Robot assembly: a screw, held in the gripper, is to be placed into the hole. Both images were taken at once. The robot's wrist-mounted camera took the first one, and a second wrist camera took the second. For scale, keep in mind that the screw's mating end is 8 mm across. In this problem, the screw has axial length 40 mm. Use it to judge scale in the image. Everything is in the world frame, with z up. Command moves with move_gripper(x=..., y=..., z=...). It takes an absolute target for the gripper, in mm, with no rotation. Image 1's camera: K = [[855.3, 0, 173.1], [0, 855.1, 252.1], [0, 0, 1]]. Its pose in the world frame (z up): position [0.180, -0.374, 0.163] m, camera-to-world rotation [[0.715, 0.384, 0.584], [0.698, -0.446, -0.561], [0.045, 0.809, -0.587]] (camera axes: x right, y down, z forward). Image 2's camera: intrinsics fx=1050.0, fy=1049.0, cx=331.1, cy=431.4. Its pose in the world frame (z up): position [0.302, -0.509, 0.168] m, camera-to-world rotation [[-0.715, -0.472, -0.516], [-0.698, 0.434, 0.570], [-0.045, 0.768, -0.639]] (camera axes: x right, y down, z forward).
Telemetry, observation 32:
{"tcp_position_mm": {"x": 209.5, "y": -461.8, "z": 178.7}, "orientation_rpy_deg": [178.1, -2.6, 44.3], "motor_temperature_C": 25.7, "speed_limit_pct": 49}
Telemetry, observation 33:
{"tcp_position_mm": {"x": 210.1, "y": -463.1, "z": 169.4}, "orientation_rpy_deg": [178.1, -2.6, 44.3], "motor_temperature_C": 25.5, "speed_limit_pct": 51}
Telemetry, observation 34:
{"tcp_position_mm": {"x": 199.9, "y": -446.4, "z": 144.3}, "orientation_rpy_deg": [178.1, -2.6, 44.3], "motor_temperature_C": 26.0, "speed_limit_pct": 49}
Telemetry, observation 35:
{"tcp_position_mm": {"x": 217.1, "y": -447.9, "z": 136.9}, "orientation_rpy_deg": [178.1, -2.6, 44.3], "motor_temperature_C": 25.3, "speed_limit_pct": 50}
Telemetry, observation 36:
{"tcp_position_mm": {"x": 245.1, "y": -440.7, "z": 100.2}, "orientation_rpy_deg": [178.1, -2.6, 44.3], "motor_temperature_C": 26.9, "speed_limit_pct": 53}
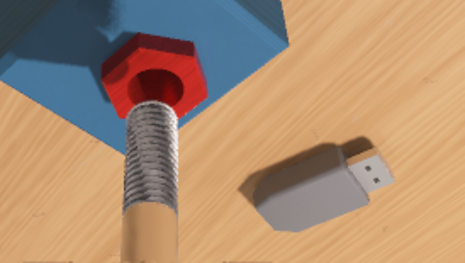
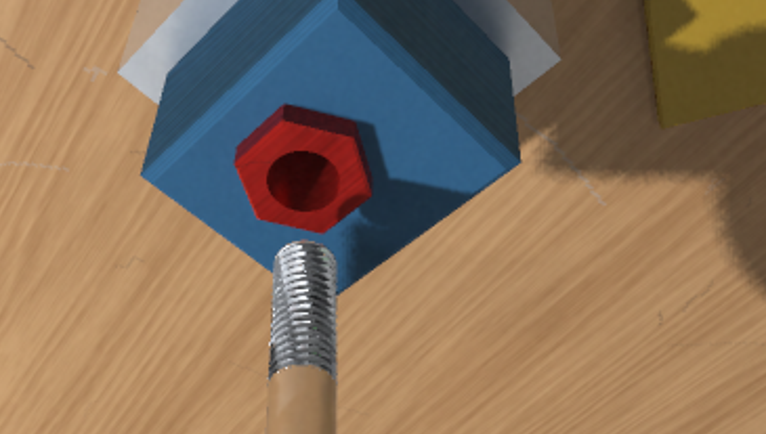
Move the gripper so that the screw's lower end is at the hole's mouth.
move_gripper(x=248.6, y=-443.1, z=89.5)
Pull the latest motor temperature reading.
26.9 C
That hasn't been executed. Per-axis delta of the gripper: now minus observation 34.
{"x": 45.2, "y": 5.7, "z": -44.1}
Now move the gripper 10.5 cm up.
move_gripper(x=245.1, y=-440.7, z=205.2)
